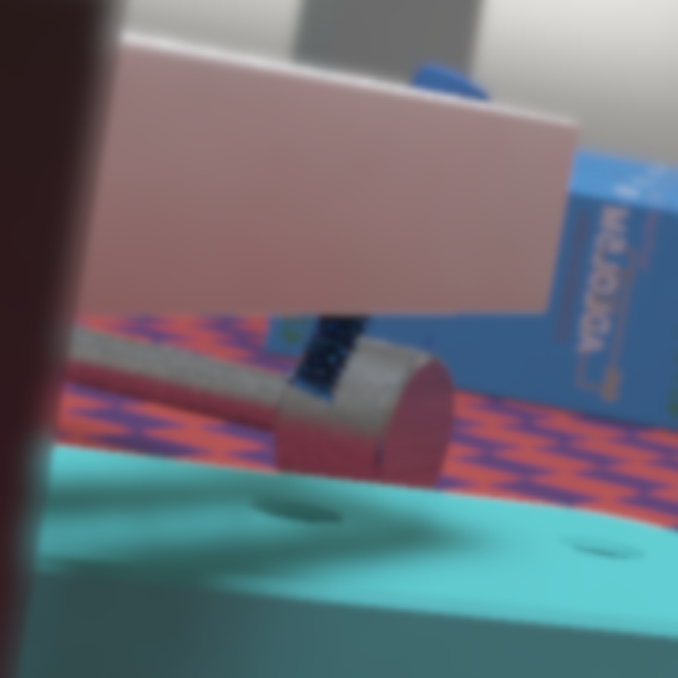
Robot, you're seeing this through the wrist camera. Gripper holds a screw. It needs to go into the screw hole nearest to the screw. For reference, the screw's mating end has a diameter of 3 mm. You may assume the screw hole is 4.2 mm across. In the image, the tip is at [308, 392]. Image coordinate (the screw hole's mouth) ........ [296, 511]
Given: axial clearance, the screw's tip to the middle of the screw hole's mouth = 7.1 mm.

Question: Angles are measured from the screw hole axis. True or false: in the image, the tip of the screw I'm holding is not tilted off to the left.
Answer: False
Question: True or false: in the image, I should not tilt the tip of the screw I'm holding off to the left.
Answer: True
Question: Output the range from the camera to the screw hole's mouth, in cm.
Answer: 14.3 cm
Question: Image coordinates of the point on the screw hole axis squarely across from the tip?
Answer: [317, 389]
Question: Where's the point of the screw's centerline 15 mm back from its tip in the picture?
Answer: [423, 152]
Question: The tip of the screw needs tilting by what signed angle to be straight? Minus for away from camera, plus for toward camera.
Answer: -12°
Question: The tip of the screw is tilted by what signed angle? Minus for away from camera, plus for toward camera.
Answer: +12°
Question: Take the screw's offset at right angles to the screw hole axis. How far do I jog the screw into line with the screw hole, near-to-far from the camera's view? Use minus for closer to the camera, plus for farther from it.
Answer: +1.9 mm
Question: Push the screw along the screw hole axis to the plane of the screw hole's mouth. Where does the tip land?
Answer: [287, 516]
